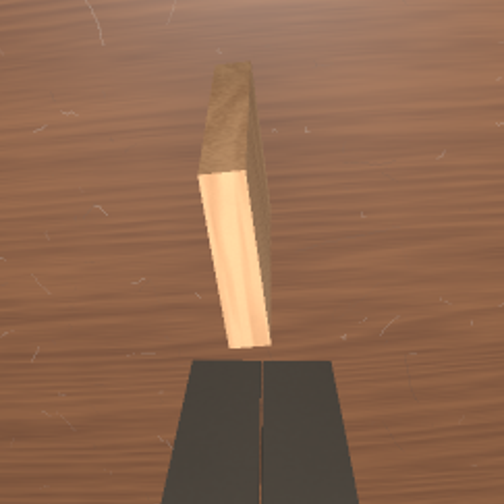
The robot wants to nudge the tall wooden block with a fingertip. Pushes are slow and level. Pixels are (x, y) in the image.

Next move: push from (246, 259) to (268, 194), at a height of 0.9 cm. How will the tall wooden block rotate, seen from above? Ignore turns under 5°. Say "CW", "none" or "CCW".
CCW
